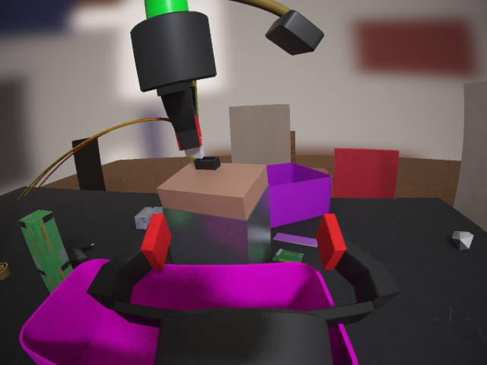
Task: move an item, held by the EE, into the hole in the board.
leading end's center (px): (195, 156)
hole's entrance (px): (206, 158)
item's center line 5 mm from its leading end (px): (194, 152)
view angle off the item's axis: 57°
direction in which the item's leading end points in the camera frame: [0.07, 0.74, 0.67]
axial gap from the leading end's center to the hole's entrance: 2 mm
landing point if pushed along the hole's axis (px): (195, 158)
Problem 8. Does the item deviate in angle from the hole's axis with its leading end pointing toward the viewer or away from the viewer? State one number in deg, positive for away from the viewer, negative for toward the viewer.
15
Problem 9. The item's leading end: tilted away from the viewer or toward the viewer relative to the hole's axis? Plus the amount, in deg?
away, 15°
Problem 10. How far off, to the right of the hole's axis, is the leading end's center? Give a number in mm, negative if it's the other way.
-11
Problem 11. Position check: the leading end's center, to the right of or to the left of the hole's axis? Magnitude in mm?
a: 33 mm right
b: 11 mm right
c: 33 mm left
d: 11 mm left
d
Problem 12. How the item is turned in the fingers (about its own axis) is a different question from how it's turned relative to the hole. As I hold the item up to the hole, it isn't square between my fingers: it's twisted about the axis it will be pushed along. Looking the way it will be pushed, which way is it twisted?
Clockwise
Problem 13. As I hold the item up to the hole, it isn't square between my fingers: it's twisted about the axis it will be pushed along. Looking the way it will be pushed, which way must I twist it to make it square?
Counterclockwise
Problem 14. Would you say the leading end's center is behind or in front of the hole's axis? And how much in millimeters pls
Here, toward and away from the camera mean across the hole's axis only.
Can't tell exactly from this view: probably between 0 mm and 13 mm behind. I'd look again from closer, or from another side.
